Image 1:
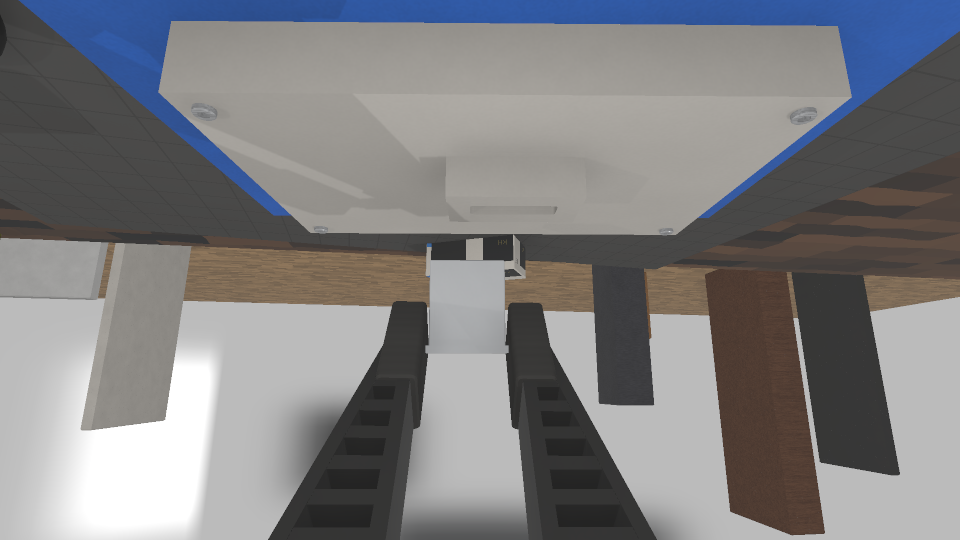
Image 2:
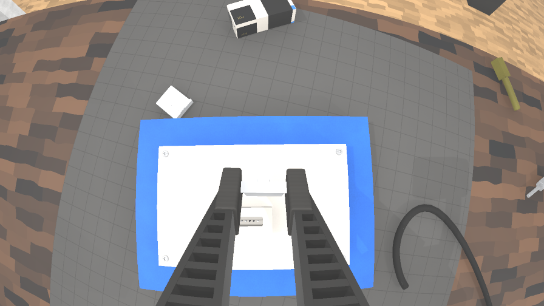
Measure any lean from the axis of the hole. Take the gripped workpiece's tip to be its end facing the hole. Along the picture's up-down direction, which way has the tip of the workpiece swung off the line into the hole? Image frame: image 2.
Downward
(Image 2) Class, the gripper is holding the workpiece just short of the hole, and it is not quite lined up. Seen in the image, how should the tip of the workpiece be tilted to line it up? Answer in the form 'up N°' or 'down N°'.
up 4°
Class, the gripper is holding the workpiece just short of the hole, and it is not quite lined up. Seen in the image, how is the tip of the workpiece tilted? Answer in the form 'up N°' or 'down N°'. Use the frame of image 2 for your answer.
down 4°
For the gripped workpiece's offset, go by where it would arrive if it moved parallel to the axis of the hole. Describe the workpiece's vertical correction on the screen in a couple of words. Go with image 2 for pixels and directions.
Move it down
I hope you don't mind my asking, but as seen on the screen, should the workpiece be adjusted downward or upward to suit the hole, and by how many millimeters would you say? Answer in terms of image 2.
Downward, 17.8 mm
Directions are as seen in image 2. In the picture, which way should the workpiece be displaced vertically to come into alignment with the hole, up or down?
Down
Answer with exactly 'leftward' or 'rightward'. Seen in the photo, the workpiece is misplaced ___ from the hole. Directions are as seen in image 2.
rightward
